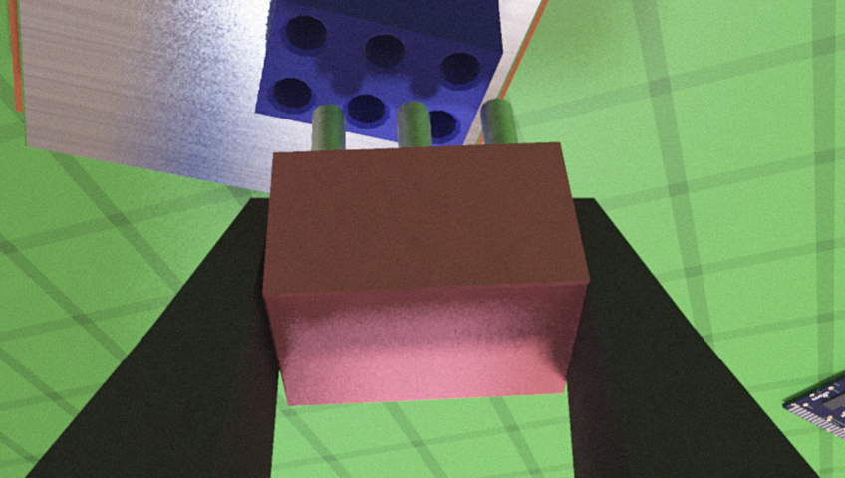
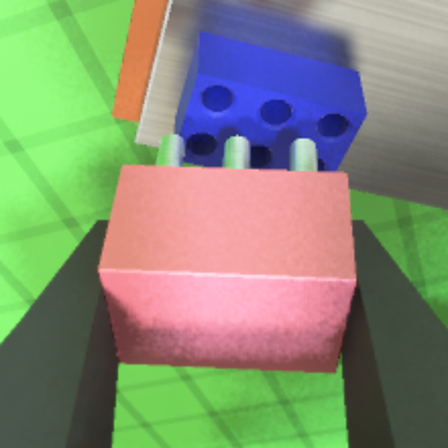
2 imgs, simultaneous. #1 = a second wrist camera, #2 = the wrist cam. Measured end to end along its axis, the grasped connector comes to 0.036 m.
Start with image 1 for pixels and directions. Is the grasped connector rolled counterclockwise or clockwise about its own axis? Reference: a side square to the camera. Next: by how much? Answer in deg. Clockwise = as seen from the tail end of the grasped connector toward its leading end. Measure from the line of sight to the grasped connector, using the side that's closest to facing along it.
Clockwise, 2.3 degrees

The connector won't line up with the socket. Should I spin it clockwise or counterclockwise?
Spin it 16.1° clockwise.

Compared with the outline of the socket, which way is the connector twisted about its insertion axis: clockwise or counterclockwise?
It's twisted counterclockwise.

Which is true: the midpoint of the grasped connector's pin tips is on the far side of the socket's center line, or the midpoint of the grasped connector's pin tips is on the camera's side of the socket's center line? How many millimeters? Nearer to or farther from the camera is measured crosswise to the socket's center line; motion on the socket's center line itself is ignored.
Far side, 1 mm

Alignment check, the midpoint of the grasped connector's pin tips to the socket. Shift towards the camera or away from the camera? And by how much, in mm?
Towards, 1 mm

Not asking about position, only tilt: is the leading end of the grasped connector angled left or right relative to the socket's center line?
Left

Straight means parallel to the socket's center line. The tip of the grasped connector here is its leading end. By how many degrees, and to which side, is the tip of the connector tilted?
3.1° to the left

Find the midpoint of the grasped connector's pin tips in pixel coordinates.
(413, 143)

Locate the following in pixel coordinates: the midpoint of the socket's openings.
(375, 83)

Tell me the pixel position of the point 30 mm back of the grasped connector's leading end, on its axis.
(424, 308)

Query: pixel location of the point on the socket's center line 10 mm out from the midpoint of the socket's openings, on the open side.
(372, 127)

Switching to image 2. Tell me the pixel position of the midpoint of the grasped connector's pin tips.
(237, 170)

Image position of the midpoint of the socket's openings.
(266, 137)

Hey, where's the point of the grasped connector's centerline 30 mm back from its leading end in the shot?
(228, 294)

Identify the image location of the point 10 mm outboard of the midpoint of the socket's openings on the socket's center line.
(268, 171)

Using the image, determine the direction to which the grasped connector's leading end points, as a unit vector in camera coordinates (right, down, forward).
[0.05, -0.75, 0.66]

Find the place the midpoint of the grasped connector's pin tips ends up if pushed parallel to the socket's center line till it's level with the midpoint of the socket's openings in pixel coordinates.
(237, 131)

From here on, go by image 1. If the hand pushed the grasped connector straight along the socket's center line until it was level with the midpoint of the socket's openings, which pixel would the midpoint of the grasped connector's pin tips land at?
(413, 92)

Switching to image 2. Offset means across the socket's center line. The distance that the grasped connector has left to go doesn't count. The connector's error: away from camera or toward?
Toward the camera.

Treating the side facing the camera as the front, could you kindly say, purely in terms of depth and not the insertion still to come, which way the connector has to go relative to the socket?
Toward the back
